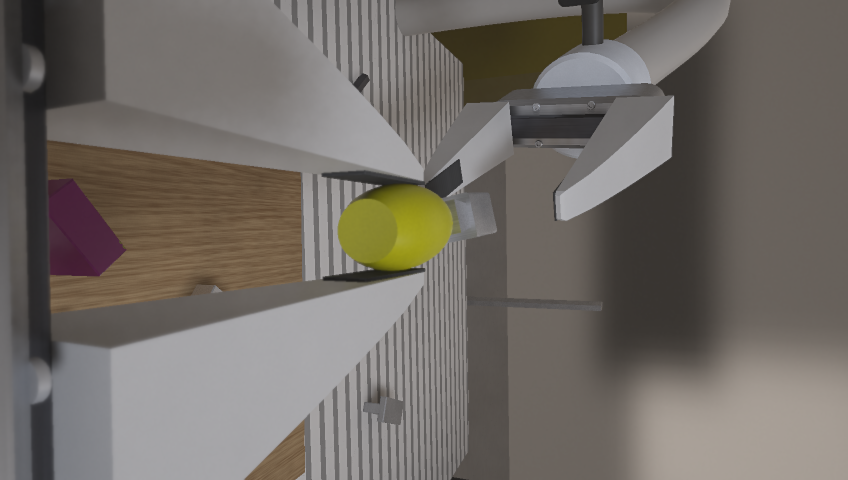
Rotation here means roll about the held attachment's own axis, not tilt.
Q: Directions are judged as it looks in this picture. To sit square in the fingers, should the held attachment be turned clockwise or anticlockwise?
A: Clockwise
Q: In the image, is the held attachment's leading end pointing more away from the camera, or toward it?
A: Away
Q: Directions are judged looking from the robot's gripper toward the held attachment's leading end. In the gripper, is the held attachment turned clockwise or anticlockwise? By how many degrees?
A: 11 degrees anticlockwise
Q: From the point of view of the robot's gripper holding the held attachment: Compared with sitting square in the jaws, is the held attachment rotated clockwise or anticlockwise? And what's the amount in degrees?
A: 11 degrees anticlockwise
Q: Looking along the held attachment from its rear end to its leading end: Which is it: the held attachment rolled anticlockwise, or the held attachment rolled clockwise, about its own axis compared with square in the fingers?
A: Anticlockwise
